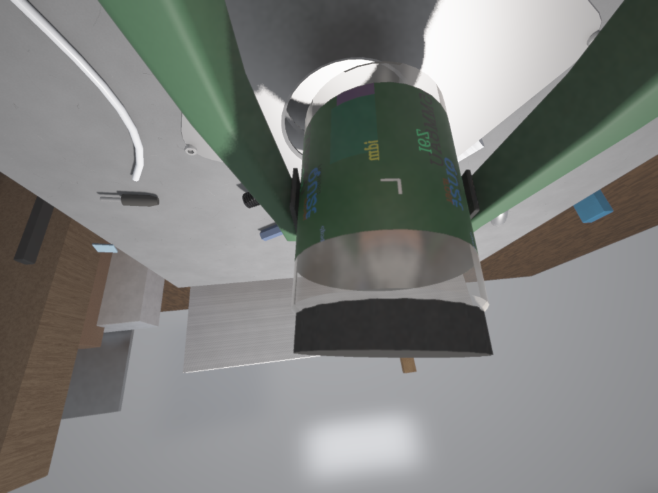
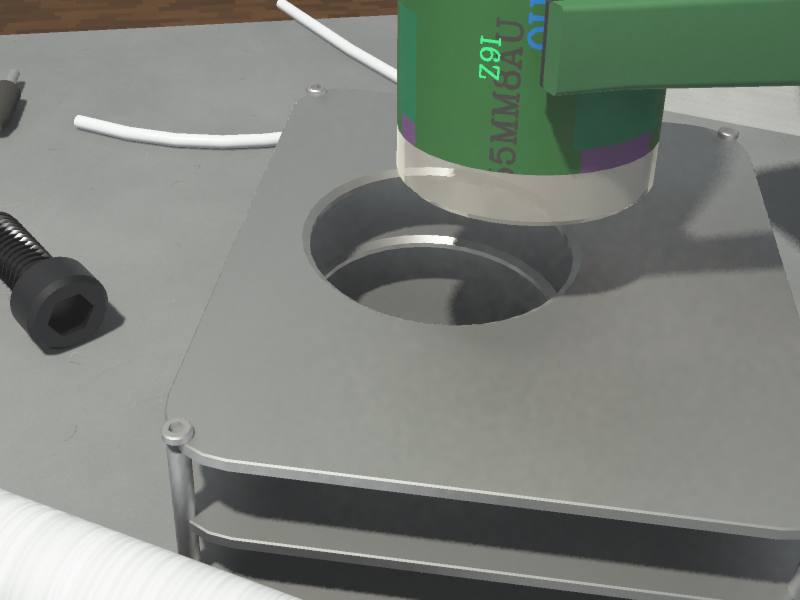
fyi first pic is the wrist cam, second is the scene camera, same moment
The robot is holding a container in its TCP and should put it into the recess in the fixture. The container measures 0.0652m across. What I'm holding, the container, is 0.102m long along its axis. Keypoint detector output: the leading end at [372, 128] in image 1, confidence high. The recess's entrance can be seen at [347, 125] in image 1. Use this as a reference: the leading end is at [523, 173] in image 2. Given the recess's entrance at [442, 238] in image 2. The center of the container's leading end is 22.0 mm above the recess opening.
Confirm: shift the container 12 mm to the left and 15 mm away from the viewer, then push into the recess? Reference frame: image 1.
No. Swing the container's back end 8 degrees to the right and 2 degrees away from the viewer, pivoting on its leading end. Then make that move, and guide it straight in.
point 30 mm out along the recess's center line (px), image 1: [355, 167]
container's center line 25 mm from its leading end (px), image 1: [375, 169]
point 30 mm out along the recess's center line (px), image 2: [451, 139]
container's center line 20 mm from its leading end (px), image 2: [529, 98]
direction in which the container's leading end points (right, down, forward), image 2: [-0.01, 0.87, 0.50]
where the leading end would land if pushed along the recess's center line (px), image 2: [513, 244]
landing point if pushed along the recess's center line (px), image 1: [364, 97]
